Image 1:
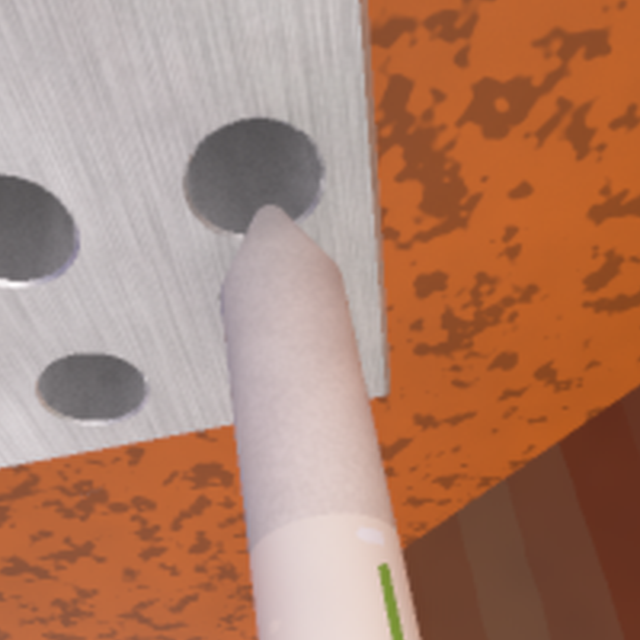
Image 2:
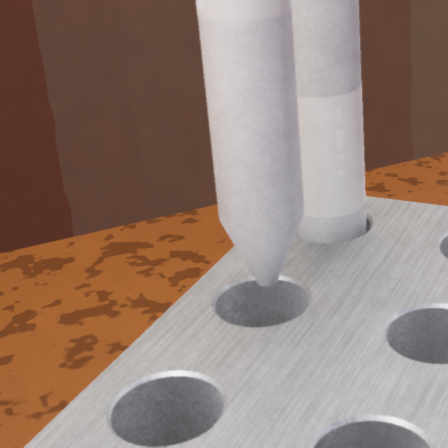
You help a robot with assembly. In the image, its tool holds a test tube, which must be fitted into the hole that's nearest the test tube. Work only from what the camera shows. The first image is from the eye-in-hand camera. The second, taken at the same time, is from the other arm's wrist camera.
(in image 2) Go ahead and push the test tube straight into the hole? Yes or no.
No. Shift the test tube 1.4 mm left and 5.0 mm closer to the camera. Then push it straight in.
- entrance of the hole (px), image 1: (255, 183)
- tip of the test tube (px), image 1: (269, 216)
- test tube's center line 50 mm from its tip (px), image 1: (316, 503)
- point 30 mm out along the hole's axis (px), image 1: (279, 341)
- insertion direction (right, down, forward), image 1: [-0.12, -0.87, 0.48]
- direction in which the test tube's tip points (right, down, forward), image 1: [-0.12, -0.87, 0.48]
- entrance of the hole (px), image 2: (261, 299)
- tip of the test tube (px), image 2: (267, 281)
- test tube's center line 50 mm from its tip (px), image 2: (247, 46)
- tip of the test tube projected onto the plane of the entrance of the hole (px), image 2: (267, 286)
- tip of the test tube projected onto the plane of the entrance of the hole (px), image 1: (268, 210)
